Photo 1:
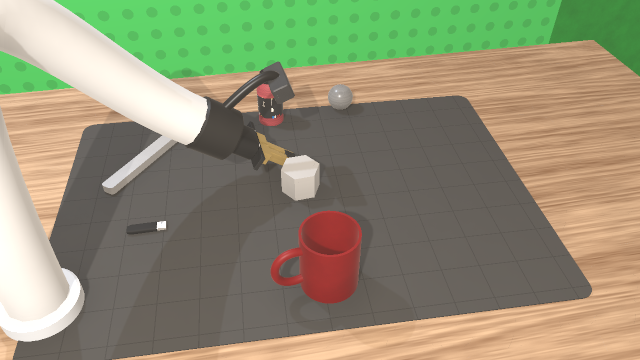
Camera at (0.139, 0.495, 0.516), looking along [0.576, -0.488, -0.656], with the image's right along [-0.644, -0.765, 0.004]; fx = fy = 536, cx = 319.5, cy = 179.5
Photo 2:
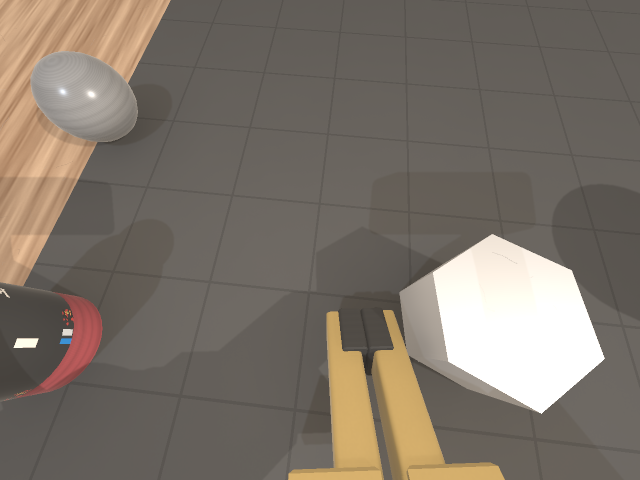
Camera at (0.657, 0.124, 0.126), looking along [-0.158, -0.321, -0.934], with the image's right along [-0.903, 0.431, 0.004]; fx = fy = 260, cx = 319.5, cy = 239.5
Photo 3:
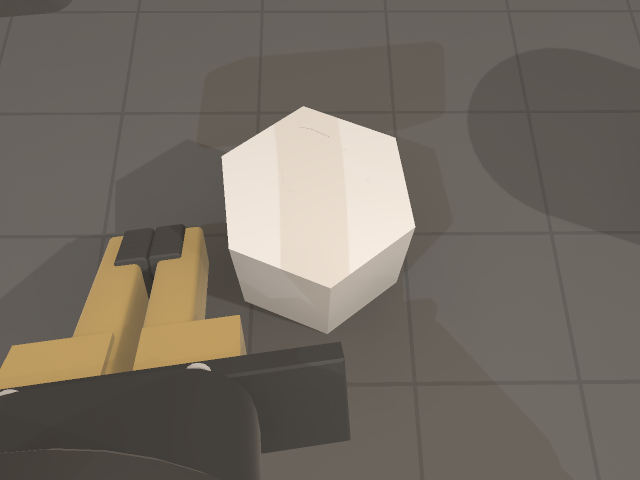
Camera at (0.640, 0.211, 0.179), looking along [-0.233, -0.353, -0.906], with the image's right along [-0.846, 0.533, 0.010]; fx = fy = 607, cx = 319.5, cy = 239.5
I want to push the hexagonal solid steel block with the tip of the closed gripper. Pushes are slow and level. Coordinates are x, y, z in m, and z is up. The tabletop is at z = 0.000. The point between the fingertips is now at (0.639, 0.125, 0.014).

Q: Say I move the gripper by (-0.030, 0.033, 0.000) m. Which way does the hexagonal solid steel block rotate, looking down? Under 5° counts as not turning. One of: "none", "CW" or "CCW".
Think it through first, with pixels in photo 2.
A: The push goes from (358, 321) to (466, 366).
In photo 2, it goes mostly right.
The center of mass is at (478, 317). Projected to the push's height, it's at (470, 319).
The push's line passes below the center of mass.
Pushing right, below the center of mass, turns it counterclockwise.
Answer: CCW
